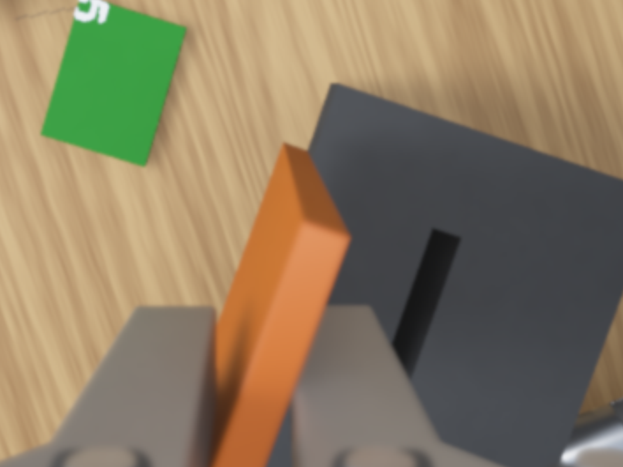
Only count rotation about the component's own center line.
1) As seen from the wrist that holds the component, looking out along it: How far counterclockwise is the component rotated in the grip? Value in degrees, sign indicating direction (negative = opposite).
-20
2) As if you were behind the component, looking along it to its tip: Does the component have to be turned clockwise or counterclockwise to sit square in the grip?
counterclockwise
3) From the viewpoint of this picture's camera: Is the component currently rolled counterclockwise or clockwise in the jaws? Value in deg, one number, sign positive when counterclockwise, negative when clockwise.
-20
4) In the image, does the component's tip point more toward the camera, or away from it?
away
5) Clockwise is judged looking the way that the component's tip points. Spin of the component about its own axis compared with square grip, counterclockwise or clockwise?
clockwise
